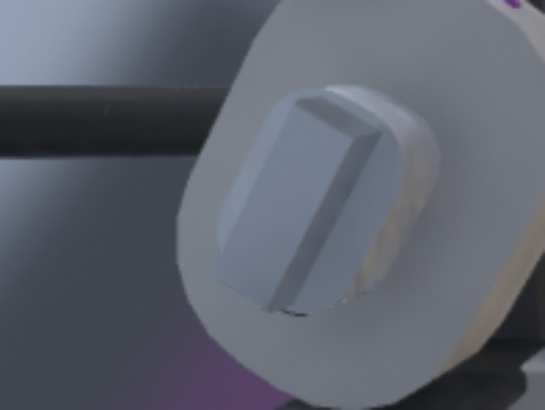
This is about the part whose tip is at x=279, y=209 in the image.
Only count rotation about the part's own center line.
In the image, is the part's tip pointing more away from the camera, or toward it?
toward

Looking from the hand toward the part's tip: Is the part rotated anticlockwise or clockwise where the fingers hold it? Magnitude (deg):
31° anticlockwise
